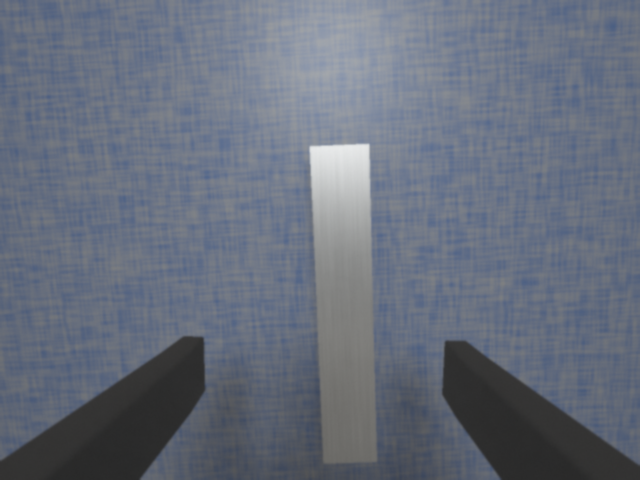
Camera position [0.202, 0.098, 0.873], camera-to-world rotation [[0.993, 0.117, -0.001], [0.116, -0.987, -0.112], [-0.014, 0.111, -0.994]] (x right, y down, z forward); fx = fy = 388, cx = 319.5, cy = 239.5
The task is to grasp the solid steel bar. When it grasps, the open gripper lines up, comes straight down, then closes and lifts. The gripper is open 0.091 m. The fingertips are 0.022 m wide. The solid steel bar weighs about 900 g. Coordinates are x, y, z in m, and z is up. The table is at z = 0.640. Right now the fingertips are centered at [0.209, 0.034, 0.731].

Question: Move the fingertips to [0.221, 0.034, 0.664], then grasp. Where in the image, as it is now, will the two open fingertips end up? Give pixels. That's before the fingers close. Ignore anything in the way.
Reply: [263, 315] and [428, 318]

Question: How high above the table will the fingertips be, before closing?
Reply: 0.024 m

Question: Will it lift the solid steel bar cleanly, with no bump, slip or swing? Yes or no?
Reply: No

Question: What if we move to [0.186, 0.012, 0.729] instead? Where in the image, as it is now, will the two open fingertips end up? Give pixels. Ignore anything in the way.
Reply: [144, 408] and [374, 412]

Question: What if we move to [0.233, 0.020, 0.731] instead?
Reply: [264, 407] and [501, 411]

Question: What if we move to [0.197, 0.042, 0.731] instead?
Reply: [174, 341] and [414, 345]
